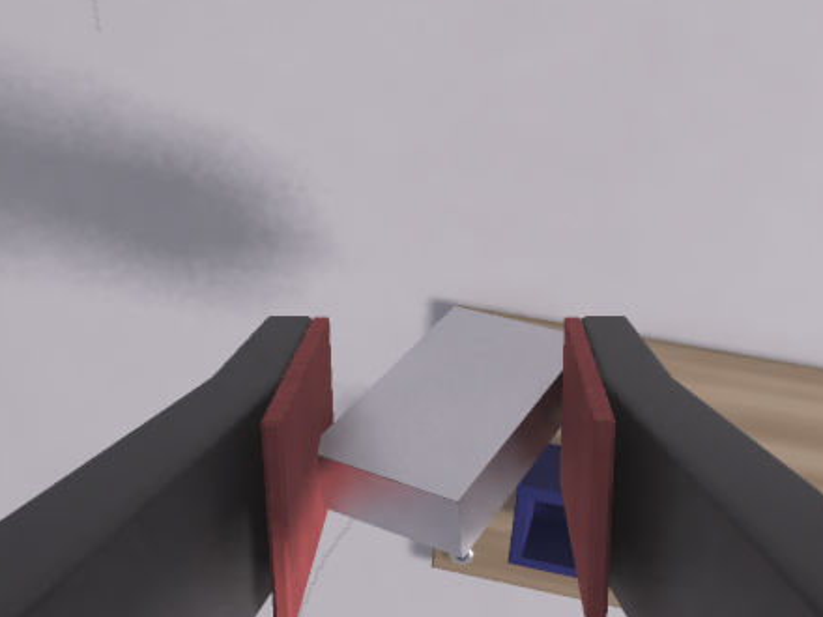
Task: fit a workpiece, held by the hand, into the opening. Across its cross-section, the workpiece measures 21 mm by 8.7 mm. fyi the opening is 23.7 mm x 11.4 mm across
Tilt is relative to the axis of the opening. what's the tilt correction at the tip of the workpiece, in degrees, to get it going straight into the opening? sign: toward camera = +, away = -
-13°
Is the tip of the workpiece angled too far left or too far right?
Too far right
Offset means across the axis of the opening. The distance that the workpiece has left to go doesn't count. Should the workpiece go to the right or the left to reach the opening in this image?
The right
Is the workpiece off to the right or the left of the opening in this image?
The left
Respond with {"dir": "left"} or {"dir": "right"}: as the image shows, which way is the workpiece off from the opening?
{"dir": "left"}
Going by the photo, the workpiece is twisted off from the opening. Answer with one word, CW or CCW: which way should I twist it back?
CW
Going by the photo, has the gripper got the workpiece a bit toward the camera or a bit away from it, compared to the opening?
A bit toward the camera, 32.6 mm.
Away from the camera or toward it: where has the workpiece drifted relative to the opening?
Toward it
